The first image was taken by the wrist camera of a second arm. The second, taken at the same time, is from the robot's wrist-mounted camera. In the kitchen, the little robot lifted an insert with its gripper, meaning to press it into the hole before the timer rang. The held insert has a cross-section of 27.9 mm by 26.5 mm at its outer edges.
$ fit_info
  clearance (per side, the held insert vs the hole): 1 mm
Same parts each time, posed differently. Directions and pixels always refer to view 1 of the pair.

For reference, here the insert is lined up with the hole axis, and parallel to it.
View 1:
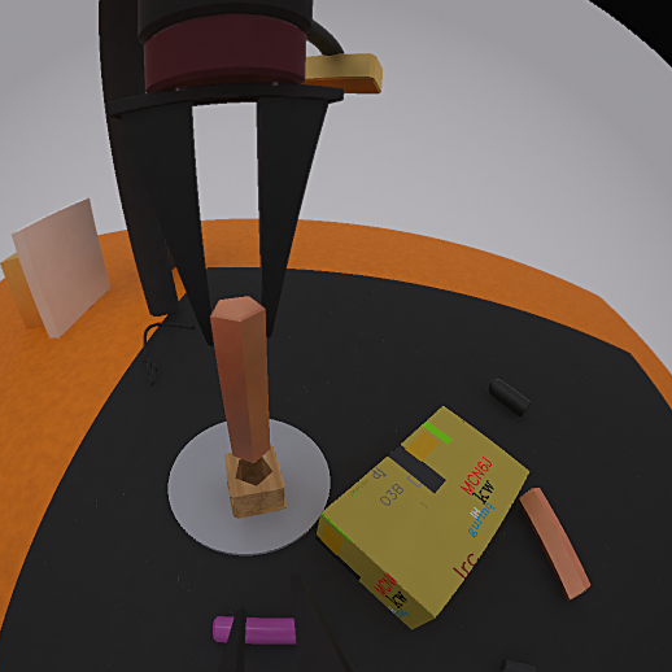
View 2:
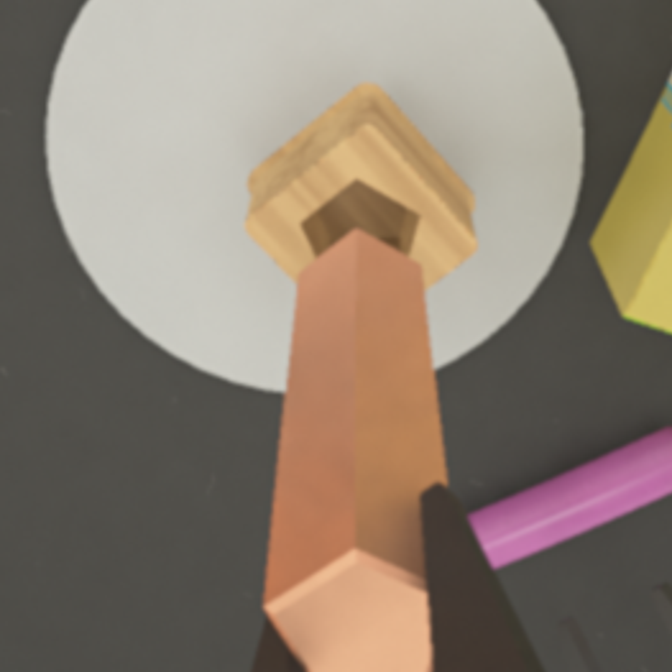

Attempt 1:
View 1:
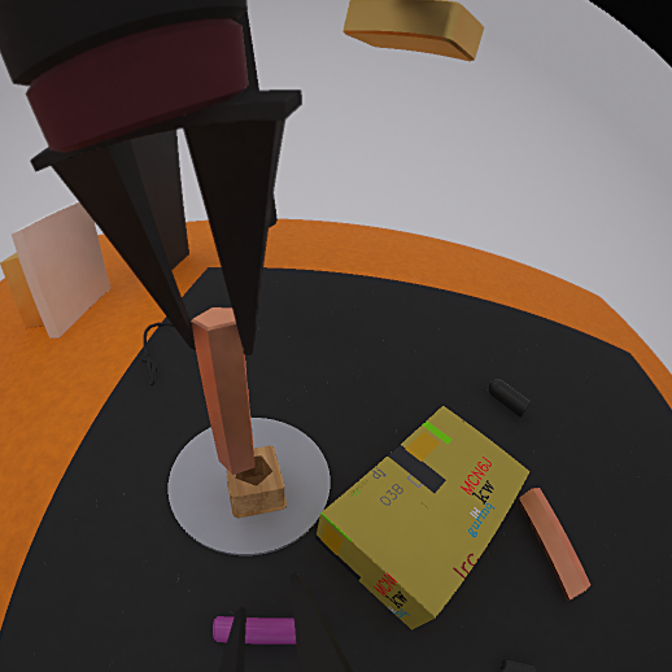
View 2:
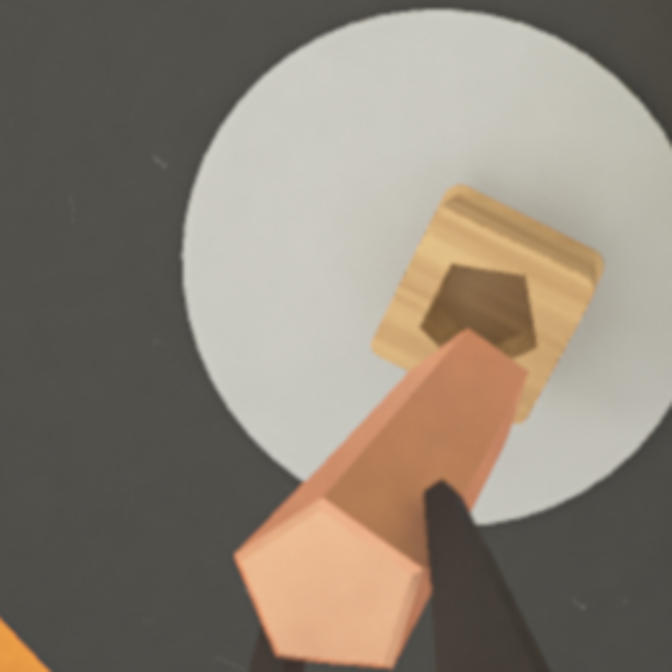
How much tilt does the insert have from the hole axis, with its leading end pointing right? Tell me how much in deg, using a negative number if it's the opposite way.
0
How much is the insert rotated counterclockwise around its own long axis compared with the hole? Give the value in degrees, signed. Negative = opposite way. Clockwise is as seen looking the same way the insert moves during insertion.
-26
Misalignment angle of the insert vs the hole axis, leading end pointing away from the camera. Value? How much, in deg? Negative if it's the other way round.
-4

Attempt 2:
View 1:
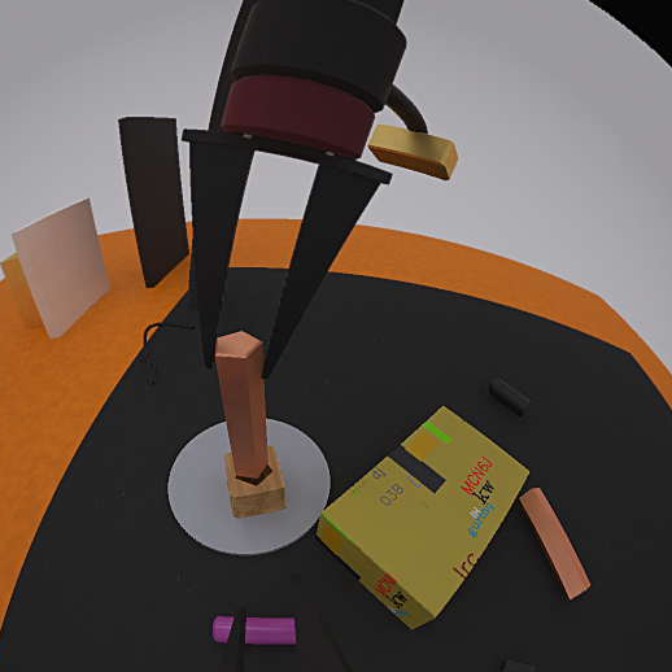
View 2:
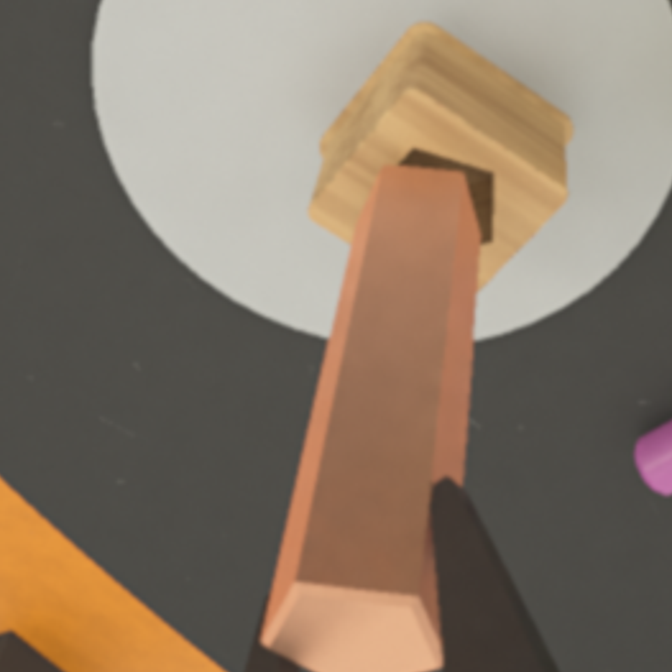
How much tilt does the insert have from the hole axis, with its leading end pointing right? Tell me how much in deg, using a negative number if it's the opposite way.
0
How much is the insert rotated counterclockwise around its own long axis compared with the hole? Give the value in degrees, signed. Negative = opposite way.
+14
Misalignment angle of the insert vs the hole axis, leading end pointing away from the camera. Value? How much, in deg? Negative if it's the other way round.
0

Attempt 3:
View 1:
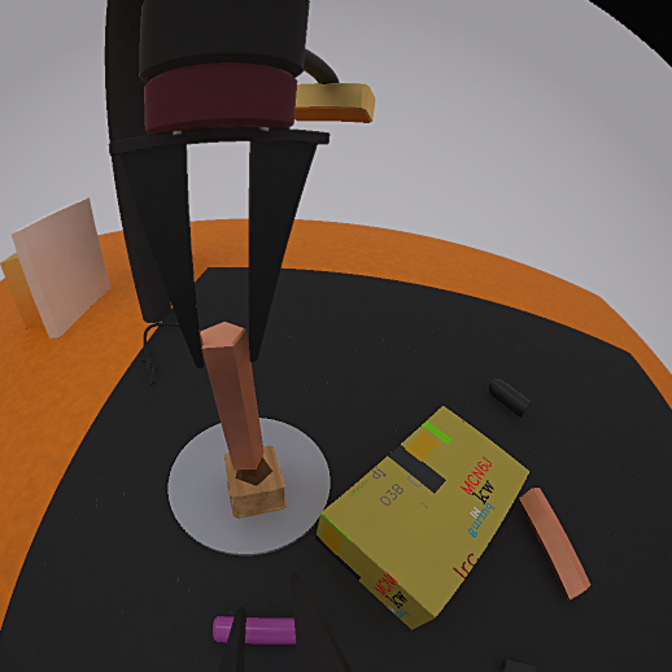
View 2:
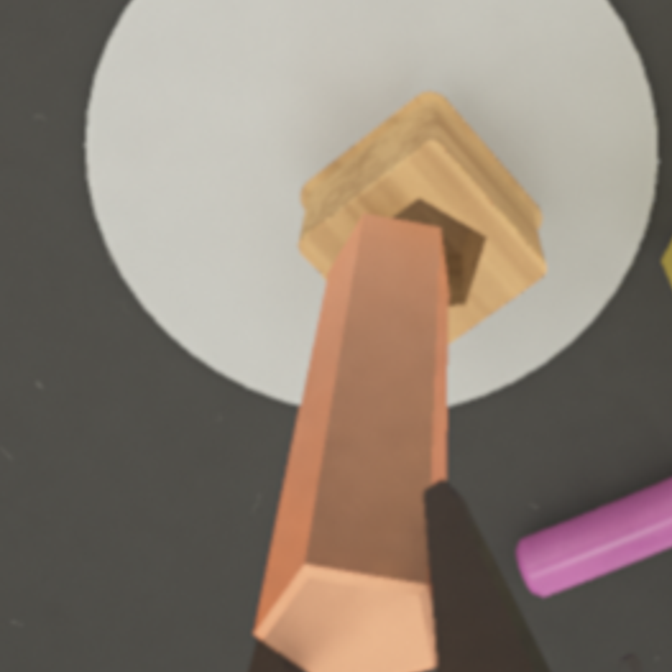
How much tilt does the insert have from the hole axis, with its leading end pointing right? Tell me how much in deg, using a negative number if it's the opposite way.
+3
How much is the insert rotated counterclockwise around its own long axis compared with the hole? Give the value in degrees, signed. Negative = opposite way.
+22
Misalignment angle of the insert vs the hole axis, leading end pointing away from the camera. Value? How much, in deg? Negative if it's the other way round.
0
